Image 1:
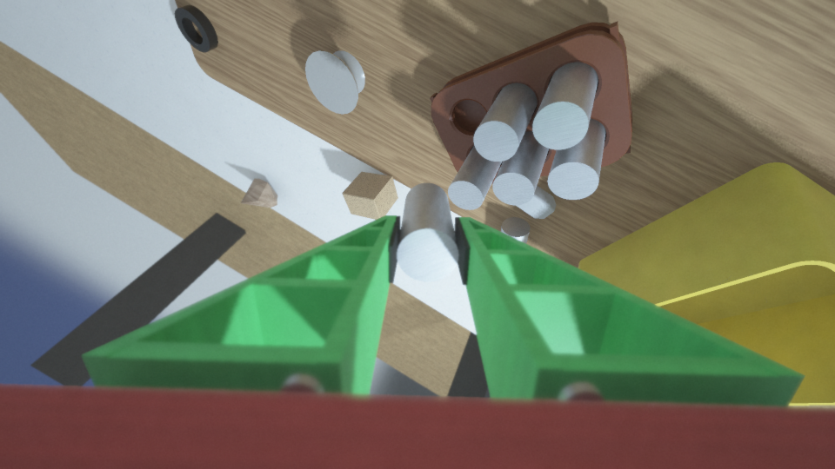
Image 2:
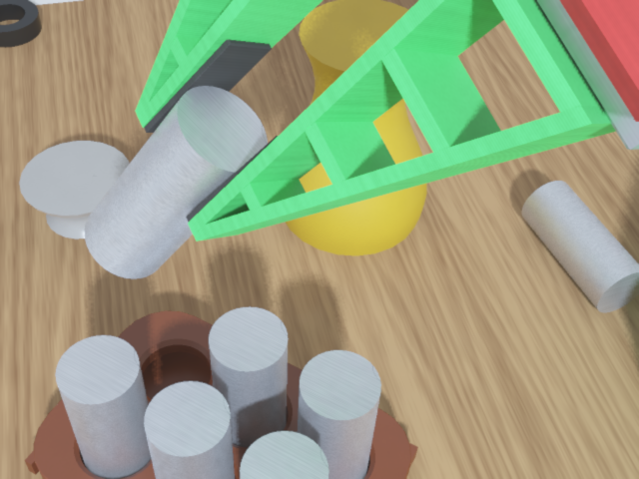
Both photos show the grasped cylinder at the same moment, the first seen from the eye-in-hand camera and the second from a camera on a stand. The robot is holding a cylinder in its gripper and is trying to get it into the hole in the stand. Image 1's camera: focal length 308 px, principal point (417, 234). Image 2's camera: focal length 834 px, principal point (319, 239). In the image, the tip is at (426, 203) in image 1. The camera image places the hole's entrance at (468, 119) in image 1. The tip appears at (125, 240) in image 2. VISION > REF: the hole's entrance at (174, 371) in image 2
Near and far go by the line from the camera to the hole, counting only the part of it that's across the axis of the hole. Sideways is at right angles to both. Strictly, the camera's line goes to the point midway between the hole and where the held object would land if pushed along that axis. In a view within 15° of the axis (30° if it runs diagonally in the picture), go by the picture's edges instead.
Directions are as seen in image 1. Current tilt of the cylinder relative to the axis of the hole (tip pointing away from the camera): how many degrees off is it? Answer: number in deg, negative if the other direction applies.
+31
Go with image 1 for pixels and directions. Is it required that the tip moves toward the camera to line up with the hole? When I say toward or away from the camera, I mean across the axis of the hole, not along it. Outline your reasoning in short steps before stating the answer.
Image 1: tip at (426, 203), hole at (468, 119)
Image 2: tip at (125, 240), hole at (174, 371)
Let g be the gap along the axis, d the offset away from image 1's camera, and s the offset to the right in image 1
s ≈ 6.8 mm
In image 1 it looks 47.8 mm out along the axis: 0.54 g + 0.84 d - 0.02 s = 47.8
In image 2 it looks -7.8 mm across the axis (right is positive): -0.99 d - 0.11 s = -7.8
Solving: g = 77.7 mm, d = 7.1 mm
So: Yes
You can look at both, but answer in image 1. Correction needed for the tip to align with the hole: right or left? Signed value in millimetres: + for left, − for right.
+6.8
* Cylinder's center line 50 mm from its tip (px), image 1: (427, 248)
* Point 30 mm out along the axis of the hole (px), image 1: (453, 142)
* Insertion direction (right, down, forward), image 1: [0.42, -0.70, 0.58]
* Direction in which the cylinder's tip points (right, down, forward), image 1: [0.02, -0.46, 0.89]
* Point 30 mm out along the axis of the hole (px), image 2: (167, 320)
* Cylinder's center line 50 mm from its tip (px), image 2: (210, 143)
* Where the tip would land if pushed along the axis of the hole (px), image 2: (154, 389)
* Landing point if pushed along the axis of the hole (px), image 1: (471, 132)
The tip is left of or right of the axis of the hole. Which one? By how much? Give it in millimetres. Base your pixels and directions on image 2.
Left, 7.9 mm
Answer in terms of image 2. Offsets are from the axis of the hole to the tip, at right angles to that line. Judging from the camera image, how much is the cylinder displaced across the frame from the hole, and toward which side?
7.9 mm toward the left
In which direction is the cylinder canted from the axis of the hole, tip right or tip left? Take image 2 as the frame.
Left
